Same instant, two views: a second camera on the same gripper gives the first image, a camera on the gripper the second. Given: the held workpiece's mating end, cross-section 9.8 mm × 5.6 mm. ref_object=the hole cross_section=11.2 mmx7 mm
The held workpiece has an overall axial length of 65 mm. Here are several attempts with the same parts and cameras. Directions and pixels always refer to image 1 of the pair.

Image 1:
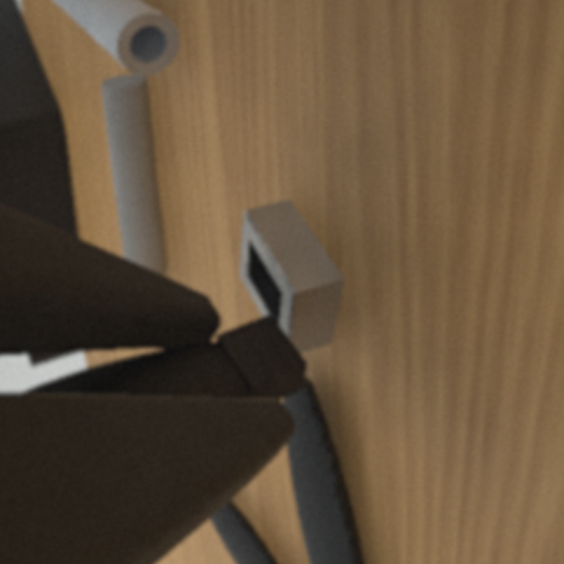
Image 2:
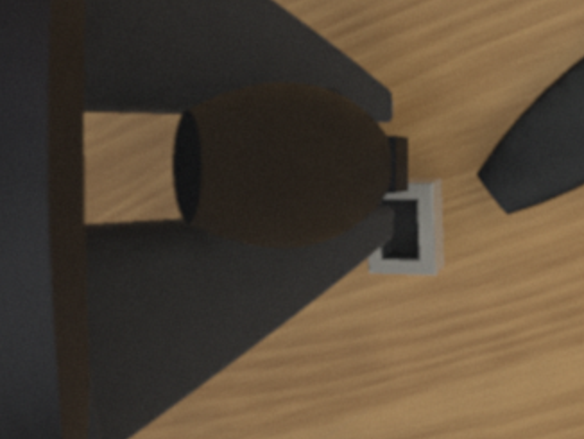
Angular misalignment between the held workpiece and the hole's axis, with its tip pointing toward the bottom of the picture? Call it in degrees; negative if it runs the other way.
-5

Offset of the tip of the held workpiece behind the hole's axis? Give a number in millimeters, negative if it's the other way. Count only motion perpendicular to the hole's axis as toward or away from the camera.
-8

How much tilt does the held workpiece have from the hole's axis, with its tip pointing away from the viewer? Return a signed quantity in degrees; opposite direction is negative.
3

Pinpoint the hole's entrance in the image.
(263, 283)

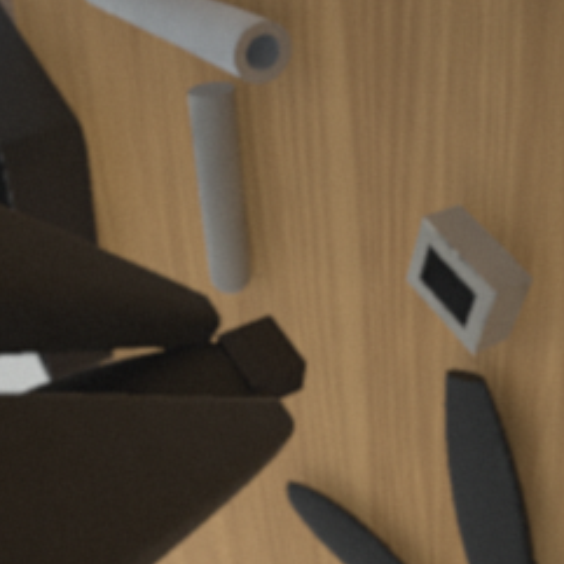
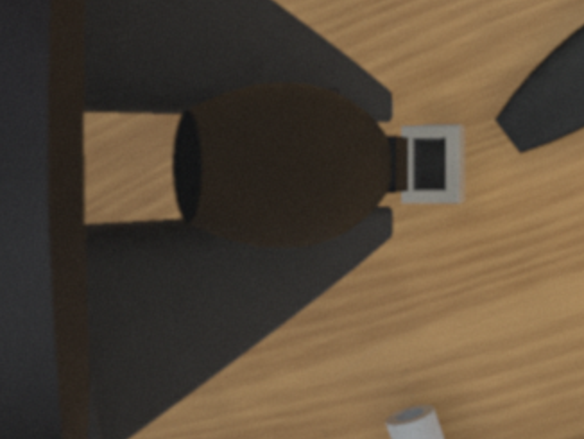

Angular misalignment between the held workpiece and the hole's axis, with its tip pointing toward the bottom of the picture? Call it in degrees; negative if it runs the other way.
0

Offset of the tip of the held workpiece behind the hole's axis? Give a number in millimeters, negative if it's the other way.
0

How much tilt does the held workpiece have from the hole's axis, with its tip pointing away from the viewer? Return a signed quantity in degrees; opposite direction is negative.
0

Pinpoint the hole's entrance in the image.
(446, 286)
